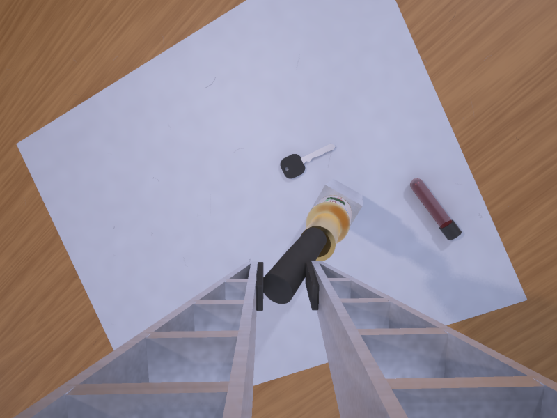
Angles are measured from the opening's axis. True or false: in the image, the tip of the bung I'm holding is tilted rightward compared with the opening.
True
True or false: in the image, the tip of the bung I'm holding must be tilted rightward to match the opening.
False
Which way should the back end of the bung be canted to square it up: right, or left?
It should be canted right.
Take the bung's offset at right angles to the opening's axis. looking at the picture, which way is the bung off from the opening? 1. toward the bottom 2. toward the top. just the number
2
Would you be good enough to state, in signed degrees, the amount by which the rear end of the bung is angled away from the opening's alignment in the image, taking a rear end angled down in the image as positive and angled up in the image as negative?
+17°
